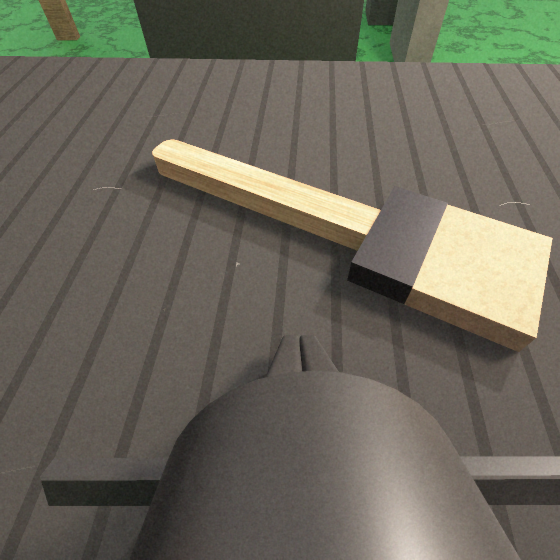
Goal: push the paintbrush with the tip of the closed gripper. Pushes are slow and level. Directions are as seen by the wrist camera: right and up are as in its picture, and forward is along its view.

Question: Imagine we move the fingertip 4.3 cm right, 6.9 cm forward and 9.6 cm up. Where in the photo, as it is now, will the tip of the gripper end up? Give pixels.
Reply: (369, 156)

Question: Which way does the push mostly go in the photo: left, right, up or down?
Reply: up

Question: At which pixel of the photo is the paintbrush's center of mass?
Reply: (364, 228)

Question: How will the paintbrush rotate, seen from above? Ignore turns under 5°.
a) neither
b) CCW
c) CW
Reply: c
